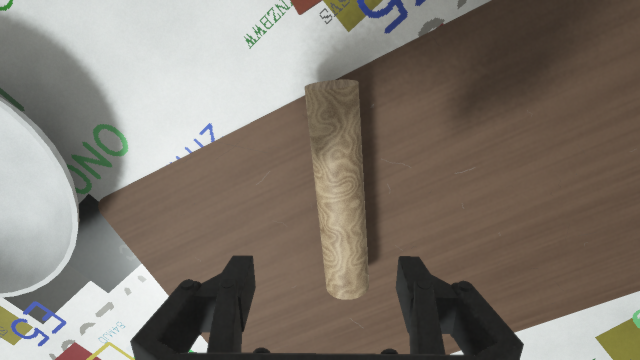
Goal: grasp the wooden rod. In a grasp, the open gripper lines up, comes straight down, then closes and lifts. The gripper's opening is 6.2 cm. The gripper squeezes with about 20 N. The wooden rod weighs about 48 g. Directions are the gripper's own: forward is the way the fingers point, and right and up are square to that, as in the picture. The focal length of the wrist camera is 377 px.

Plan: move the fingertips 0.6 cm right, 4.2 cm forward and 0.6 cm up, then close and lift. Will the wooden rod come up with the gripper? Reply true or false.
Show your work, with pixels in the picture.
Open fingertips: (278, 215) and (395, 215)
Their height above the table: 3.7 cm
Way in: clear.
Between the pads: nothing. They close 0.9 cm short of it.
Answer: false
